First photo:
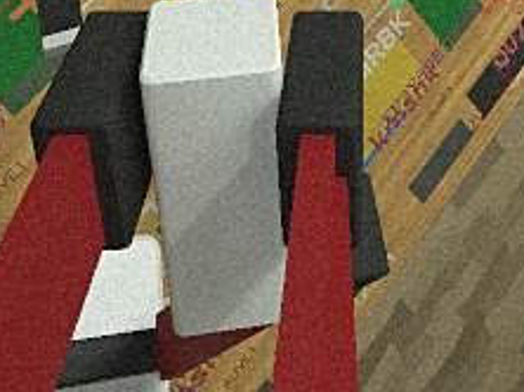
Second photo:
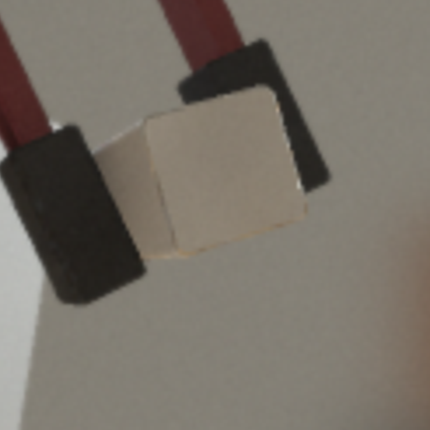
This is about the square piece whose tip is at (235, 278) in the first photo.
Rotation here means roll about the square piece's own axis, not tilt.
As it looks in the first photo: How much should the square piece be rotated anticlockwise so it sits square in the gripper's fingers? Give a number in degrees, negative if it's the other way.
-9

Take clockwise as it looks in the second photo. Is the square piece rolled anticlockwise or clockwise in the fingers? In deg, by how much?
Clockwise, 9°

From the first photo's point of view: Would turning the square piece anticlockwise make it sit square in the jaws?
No

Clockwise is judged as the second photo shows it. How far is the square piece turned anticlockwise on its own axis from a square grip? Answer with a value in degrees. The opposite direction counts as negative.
-9
